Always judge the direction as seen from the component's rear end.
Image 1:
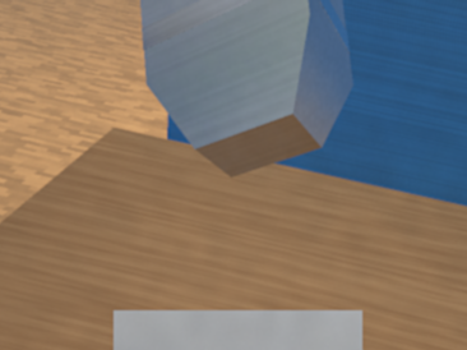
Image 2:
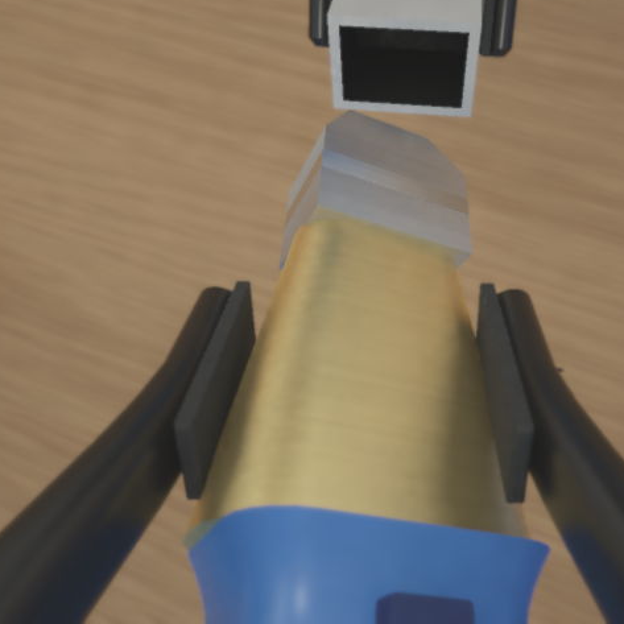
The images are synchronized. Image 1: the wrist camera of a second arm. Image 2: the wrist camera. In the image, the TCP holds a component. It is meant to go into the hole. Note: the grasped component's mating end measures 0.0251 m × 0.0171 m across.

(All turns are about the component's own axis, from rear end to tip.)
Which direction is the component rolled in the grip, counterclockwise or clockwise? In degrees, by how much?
26.0° clockwise
